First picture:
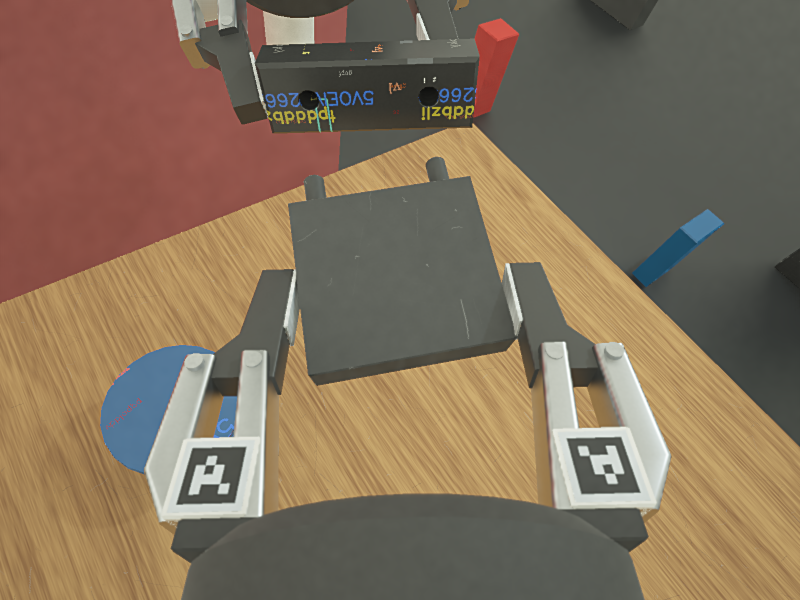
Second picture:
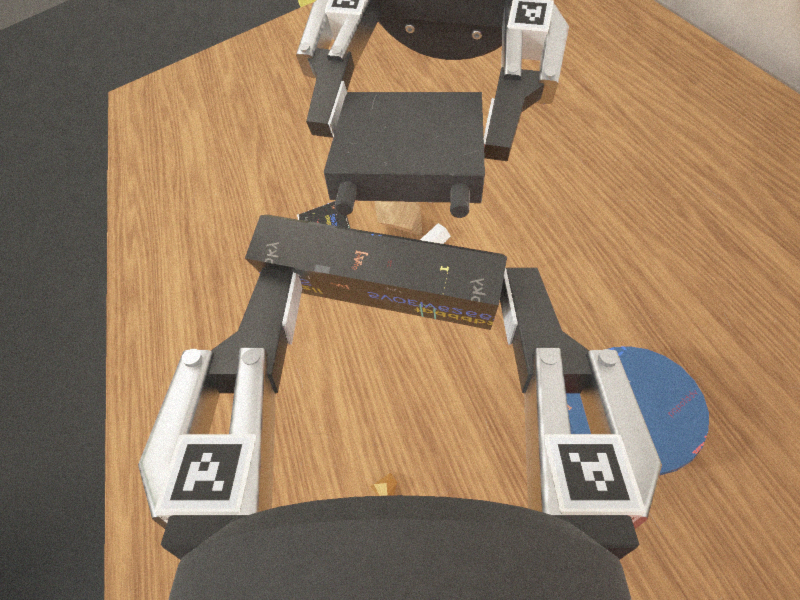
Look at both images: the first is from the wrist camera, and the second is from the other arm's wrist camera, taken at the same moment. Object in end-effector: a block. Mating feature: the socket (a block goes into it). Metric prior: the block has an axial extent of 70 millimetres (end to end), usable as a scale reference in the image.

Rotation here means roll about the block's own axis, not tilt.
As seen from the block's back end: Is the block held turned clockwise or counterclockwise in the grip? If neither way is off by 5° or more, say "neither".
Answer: neither
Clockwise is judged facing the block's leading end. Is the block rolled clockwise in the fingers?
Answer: No
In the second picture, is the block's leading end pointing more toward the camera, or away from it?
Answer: Toward
